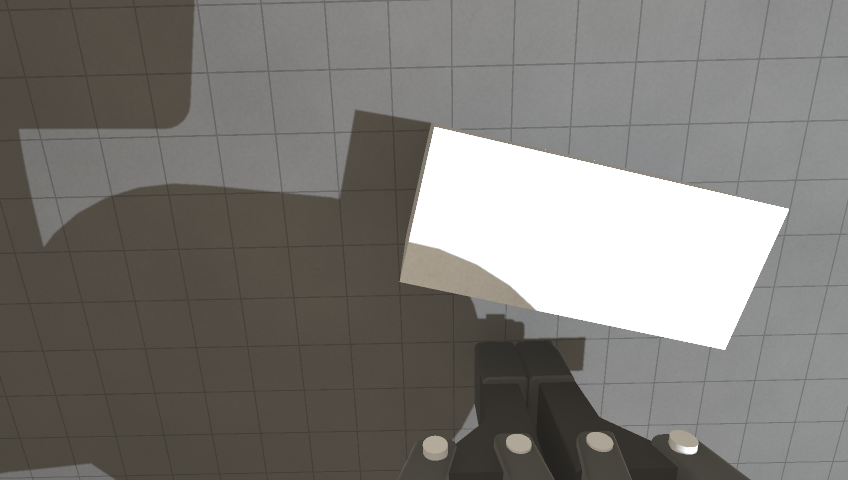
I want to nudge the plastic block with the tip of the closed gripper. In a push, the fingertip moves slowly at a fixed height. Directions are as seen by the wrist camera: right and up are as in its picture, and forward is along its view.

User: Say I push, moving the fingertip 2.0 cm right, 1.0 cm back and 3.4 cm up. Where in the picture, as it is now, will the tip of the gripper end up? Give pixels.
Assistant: [601, 251]

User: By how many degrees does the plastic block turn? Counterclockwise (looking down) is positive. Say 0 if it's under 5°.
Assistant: 20

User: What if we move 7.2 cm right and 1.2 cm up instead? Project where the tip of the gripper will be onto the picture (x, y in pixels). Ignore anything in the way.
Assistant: [775, 329]
